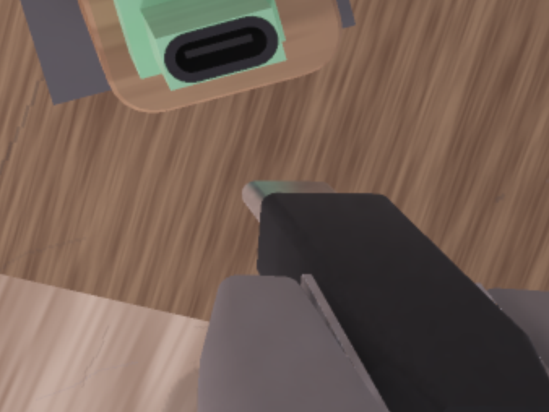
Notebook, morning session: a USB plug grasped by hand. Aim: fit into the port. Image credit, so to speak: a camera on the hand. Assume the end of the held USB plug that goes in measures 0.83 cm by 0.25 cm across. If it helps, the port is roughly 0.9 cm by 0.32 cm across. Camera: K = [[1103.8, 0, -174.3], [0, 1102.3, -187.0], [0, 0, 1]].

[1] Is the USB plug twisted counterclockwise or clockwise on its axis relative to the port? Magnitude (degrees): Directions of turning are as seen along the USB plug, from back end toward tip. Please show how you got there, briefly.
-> Across its tip, its midline runs from x=241, y=192 to x=331, y=193
Matched to the port, that would run from x=242, y=205 to x=329, y=179
So it's rolled about 19° clockwise
Answer: clockwise, 19 degrees

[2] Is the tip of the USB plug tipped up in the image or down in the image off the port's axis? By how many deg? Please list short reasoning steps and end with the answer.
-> Tip at x=286, y=192
20 mm back along its center line: x=398, y=325
If it were straight, that would be at x=374, y=338
The difference has a component of 13.2 px up in the image
At about 12.16 px/mm, that's 13.2 / 12.16 = 1.1 mm
Its back end leans asin(1.1 / 20) = 3° that way, so its tip points down in the image
Answer: down, 3 degrees

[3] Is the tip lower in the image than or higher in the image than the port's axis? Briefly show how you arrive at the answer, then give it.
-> Tip at x=286, y=192, port at x=220, y=49
Gap along the axis ≈ 10.3 mm
Pushed straight in, it lands at x=253, y=137
Its miss has a component of 87.0 px down in the image
Scale that way ≈ 9.36 px/mm
Offset = 87.0 / 9.36 = 9.3 mm
Answer: lower

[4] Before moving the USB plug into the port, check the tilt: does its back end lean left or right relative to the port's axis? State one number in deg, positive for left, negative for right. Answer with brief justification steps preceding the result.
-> Tip at x=286, y=192
20 mm back along its center line: x=398, y=325
If it were straight, that would be at x=374, y=338
The difference has a component of 23.3 px right
At about 14.2 px/mm, that's 23.3 / 14.2 = 1.6 mm
Its back end leans asin(1.6 / 20) = 5° that way, so its tip points left
Answer: -5

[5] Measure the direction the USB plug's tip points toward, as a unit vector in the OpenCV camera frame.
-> [0.00, -0.15, 0.99]

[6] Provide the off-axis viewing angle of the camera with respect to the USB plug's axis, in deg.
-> 34 degrees
